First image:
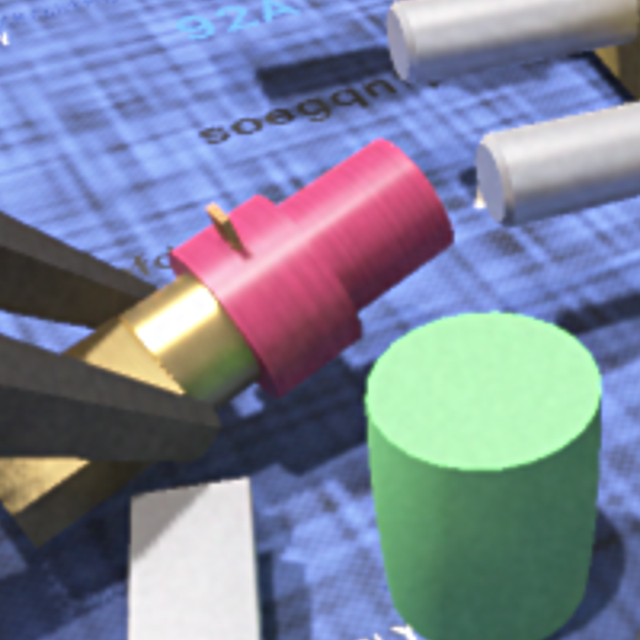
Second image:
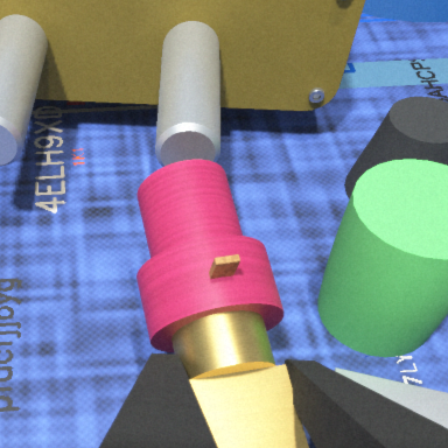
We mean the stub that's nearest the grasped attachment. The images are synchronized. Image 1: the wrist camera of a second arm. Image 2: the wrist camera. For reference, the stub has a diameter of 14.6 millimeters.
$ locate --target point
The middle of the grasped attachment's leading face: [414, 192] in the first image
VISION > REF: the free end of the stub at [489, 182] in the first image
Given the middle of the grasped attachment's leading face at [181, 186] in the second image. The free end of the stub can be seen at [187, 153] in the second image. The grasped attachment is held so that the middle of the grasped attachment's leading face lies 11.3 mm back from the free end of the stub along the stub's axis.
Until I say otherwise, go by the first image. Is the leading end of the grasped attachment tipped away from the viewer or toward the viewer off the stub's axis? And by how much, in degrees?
away, 3°
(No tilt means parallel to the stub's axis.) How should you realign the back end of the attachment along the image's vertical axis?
Tilt it up
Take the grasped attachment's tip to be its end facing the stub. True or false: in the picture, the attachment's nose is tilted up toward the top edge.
True
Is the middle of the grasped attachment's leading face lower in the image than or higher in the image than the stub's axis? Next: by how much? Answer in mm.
higher, 1.1 mm
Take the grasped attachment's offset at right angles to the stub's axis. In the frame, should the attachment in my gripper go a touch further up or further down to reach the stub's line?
down
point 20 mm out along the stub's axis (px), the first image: [360, 212]
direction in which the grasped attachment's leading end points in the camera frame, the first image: [0.73, -0.54, 0.42]
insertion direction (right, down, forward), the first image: [0.89, -0.20, 0.40]
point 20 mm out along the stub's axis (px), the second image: [185, 216]
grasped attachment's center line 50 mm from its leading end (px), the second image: [237, 410]
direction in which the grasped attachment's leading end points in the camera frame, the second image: [-0.17, -0.93, 0.33]
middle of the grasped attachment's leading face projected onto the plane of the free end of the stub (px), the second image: [182, 151]
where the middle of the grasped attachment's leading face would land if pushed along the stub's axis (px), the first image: [486, 176]
